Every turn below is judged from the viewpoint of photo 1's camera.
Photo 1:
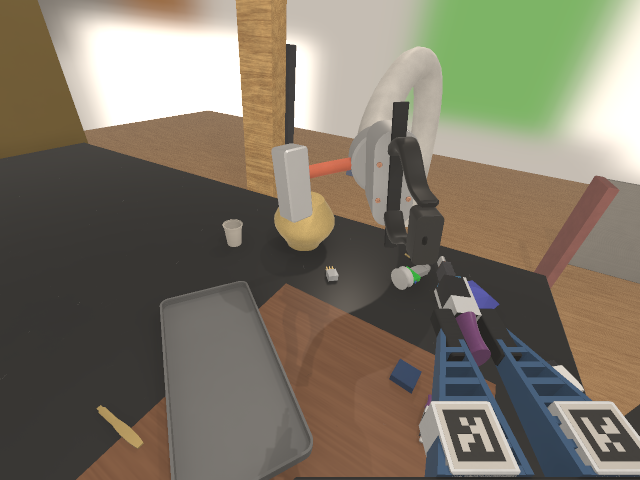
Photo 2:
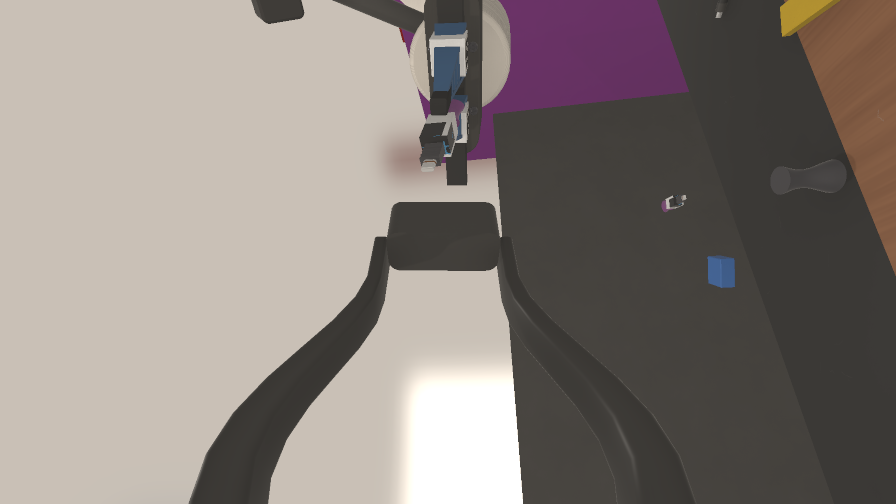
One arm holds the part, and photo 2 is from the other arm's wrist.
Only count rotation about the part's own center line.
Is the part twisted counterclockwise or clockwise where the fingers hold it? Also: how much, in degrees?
Clockwise, 7 deg
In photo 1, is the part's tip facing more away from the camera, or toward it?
Away
